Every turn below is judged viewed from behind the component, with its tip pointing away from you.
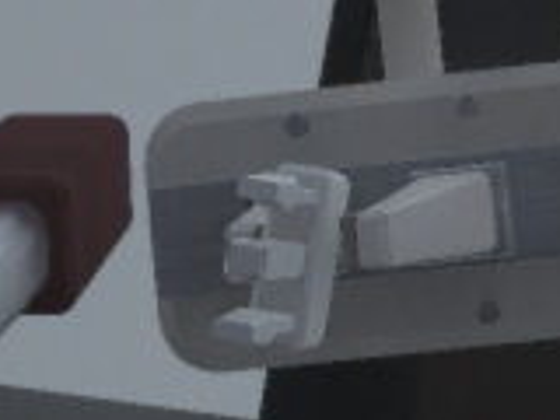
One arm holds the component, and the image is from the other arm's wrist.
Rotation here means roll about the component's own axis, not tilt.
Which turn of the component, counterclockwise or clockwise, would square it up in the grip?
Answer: clockwise
